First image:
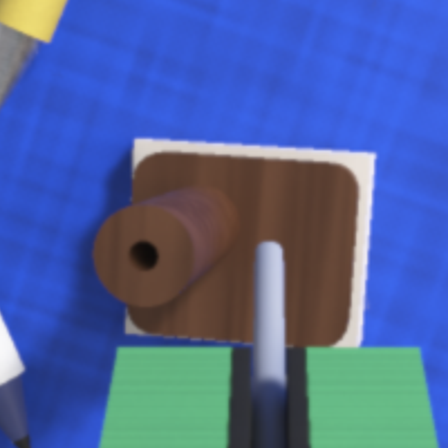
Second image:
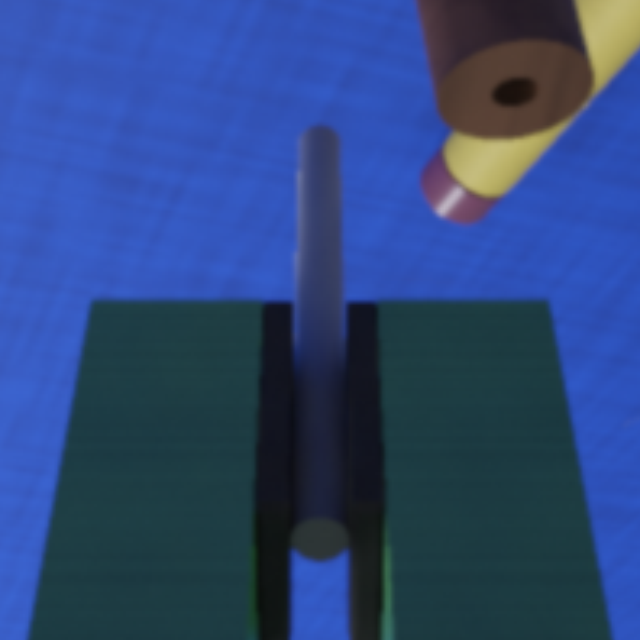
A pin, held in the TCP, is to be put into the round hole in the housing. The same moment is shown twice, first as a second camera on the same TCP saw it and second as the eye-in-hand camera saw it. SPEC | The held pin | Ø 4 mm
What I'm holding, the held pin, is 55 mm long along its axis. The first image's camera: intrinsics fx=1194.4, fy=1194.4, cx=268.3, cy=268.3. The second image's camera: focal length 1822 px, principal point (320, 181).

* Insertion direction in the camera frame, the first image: [0.12, -0.13, 0.98]
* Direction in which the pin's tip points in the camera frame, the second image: [0.00, -0.52, 0.86]
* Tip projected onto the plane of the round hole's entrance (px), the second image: (316, 117)
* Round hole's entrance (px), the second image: (515, 92)
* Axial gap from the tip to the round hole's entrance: 0.003 m

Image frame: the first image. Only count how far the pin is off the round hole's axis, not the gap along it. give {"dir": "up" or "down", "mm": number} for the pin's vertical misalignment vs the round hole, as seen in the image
{"dir": "up", "mm": 1}

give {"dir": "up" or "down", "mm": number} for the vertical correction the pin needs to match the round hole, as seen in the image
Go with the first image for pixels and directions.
{"dir": "down", "mm": 1}

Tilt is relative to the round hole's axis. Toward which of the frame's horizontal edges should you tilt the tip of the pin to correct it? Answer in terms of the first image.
Toward the bottom edge

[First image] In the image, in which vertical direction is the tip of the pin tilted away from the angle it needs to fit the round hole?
Up
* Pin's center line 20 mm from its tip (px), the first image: (268, 331)
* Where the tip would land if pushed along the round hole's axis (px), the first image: (271, 250)

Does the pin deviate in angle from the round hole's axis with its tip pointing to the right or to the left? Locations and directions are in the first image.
Left
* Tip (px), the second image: (319, 143)
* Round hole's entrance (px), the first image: (143, 255)
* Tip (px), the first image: (268, 253)

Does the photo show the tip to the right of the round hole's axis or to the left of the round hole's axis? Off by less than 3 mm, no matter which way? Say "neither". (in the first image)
Right

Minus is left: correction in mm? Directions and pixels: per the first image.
-19 mm
